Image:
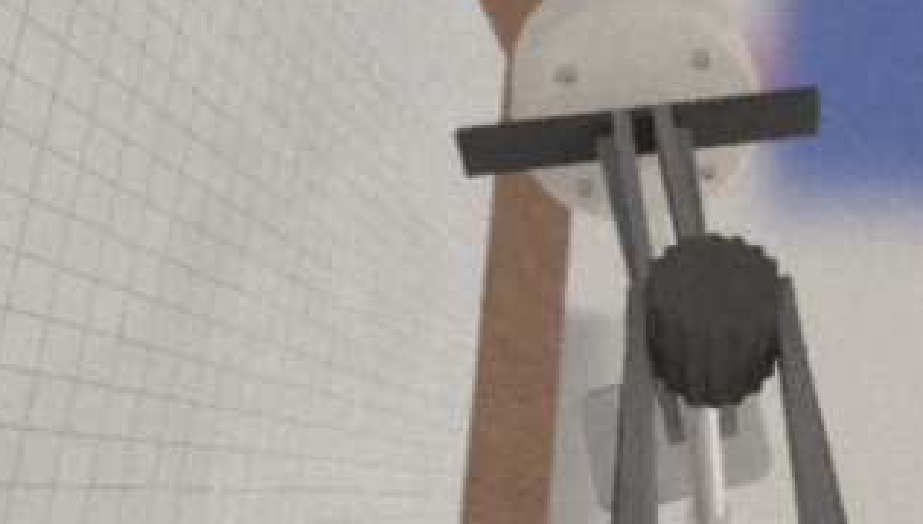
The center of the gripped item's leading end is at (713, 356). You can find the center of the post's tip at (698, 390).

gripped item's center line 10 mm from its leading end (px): (714, 312)
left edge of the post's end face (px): (678, 392)
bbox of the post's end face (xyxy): [678, 373, 718, 408]
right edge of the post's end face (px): (718, 389)
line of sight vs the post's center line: 28 degrees
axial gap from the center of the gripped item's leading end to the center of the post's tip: 6.7 mm
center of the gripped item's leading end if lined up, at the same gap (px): (696, 369)
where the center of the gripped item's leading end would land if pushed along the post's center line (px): (714, 377)
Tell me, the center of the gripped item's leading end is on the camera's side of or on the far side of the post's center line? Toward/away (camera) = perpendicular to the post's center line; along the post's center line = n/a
far side
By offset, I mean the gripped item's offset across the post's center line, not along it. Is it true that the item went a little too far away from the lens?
Yes
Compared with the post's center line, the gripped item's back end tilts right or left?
right
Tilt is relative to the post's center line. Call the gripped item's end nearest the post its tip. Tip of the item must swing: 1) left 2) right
2
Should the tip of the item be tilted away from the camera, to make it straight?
Yes
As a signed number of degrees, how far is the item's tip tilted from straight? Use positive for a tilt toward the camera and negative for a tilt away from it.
+8°
